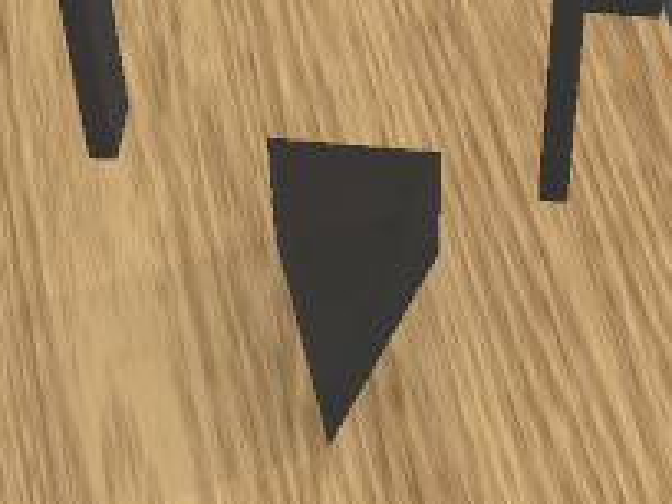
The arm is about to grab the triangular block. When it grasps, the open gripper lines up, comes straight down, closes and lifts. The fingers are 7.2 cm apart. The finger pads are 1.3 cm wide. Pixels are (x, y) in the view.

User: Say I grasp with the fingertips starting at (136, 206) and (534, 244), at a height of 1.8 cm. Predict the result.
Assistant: It's held firmly, and lifts cleanly.
